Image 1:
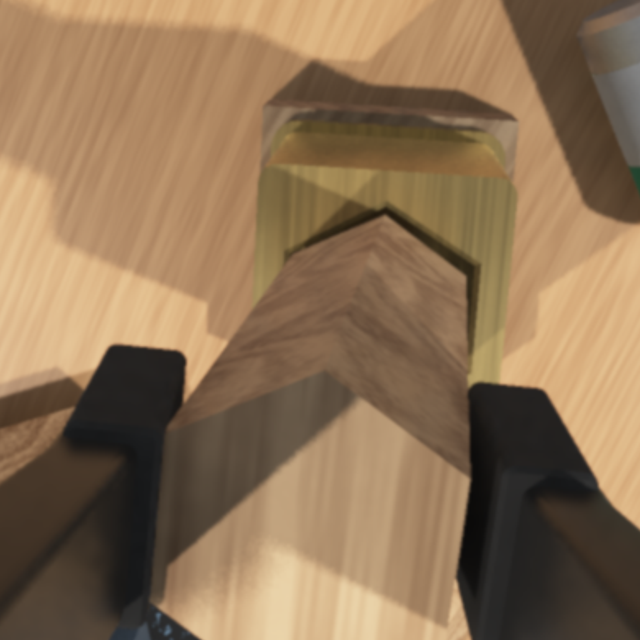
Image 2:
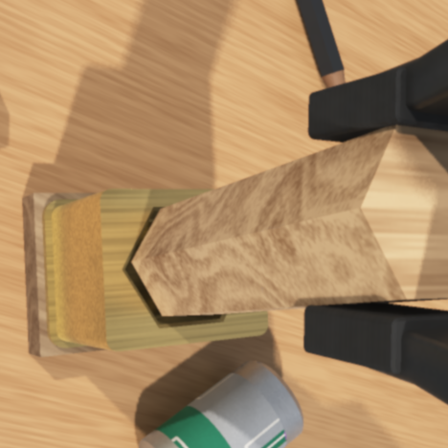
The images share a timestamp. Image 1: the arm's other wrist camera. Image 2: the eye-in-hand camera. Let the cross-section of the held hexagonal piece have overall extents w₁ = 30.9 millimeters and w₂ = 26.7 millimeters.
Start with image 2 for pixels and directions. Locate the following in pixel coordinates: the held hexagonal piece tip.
(190, 262)

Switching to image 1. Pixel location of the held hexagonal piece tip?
(372, 313)

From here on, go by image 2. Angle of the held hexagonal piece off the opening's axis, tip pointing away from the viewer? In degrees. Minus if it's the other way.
-1

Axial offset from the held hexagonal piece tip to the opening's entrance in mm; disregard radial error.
1.0 mm

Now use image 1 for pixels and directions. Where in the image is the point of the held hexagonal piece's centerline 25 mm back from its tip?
(361, 352)

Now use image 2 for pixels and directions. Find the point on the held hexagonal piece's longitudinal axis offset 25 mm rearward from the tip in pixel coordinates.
(235, 253)

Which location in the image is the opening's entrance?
(188, 265)

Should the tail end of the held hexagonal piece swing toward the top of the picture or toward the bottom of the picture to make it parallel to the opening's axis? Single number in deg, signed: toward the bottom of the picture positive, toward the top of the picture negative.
3

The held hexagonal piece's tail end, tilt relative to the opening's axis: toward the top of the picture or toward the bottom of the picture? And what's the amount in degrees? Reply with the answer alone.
3° up

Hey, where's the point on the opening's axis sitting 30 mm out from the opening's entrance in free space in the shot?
(242, 262)

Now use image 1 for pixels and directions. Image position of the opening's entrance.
(378, 312)

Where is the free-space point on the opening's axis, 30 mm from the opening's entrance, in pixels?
(376, 364)

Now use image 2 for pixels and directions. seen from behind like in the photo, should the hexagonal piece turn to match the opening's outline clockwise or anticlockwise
anticlockwise

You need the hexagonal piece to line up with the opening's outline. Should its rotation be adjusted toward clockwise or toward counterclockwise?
It should be adjusted toward counterclockwise.

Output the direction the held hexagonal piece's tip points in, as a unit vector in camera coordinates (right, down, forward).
[-0.56, 0.12, 0.82]

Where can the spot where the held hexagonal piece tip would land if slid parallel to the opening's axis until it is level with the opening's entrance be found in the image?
(188, 262)

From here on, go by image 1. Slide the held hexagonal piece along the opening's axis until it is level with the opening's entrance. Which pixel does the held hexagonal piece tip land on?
(372, 312)

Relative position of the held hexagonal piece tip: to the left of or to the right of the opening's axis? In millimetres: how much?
0.9 mm left

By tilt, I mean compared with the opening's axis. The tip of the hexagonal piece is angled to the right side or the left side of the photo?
It is angled to the right side.

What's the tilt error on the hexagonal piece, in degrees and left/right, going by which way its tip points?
3° right
